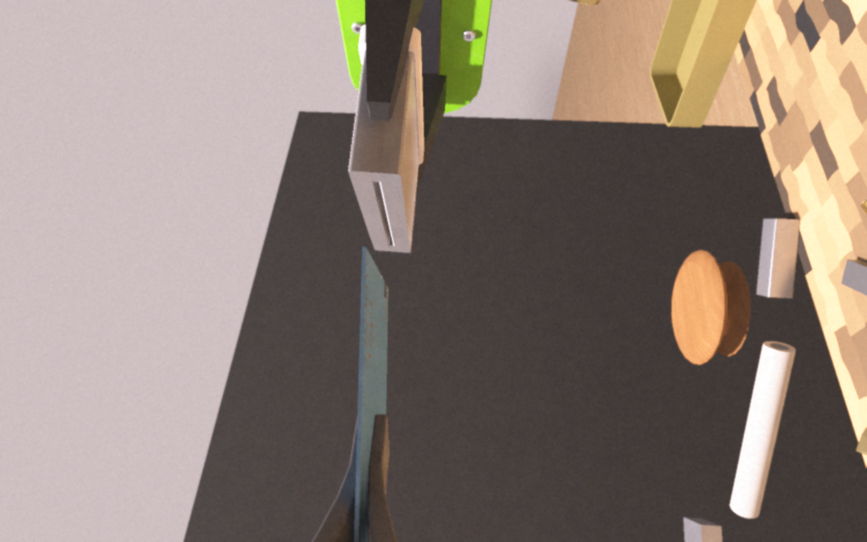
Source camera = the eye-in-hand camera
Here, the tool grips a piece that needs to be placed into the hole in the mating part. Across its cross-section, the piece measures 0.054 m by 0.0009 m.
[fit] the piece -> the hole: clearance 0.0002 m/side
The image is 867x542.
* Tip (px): (377, 270)
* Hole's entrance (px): (385, 219)
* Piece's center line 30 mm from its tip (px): (375, 378)
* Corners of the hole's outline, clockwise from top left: (374, 183), (379, 184), (393, 245), (389, 245)
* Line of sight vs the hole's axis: 70°
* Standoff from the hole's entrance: 19 mm
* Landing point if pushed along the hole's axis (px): (384, 209)
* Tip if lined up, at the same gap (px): (378, 277)
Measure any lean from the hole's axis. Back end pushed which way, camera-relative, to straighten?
Toward the camera.
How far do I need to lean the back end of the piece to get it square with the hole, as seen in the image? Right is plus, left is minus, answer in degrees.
-5°
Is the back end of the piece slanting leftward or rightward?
It slants rightward.
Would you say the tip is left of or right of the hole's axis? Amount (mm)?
Left, 1 mm
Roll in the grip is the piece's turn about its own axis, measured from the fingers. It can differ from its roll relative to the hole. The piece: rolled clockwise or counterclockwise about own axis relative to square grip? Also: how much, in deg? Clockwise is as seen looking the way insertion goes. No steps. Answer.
Counterclockwise, 1°
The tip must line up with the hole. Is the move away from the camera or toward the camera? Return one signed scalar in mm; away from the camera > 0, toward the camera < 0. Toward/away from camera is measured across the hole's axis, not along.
8
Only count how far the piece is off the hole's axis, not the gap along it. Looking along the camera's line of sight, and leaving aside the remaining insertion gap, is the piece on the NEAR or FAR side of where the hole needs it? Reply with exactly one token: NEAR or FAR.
NEAR
